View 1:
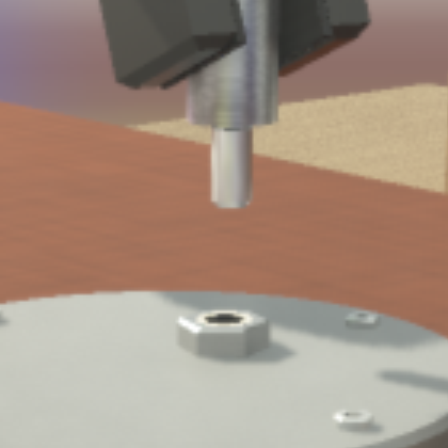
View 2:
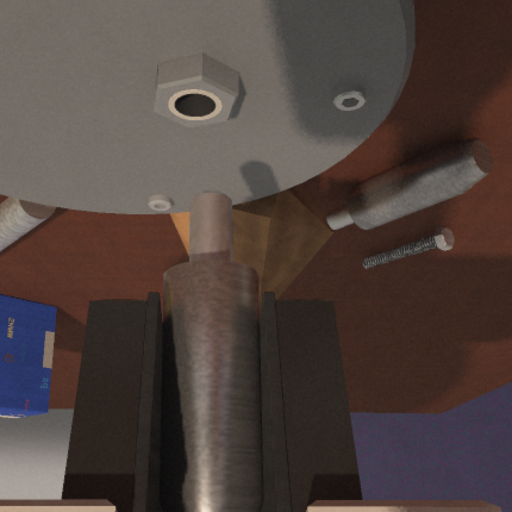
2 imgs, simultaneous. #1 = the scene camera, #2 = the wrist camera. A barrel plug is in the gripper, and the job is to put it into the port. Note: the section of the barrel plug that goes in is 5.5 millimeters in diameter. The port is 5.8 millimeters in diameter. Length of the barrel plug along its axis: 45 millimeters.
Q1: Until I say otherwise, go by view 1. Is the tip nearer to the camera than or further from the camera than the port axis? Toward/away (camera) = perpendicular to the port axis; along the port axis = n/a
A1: further
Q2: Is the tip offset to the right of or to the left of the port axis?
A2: right
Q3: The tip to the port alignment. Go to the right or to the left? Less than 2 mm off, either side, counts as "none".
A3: none
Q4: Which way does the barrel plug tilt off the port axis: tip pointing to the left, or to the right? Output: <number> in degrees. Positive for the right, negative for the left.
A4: 0
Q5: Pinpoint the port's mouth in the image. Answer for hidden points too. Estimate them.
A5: x=224, y=319
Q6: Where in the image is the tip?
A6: x=231, y=206
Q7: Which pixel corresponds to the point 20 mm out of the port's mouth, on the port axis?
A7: x=224, y=169
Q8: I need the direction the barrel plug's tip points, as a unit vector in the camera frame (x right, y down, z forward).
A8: [0.01, 0.91, 0.41]
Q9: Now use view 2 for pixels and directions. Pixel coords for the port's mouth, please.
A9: x=195, y=105
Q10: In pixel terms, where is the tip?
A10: x=210, y=196
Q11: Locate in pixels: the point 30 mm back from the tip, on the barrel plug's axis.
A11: x=211, y=429
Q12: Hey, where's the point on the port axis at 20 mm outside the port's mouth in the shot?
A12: x=191, y=241
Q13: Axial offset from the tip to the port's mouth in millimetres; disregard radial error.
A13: 14.6 mm
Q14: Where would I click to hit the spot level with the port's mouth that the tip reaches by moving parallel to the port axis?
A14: x=213, y=97
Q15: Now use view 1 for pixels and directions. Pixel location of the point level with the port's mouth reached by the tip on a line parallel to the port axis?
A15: x=231, y=313
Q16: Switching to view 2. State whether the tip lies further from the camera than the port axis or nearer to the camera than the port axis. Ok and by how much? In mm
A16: nearer, 1.9 mm
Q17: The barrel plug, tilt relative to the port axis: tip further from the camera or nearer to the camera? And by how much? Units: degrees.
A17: further, 1°
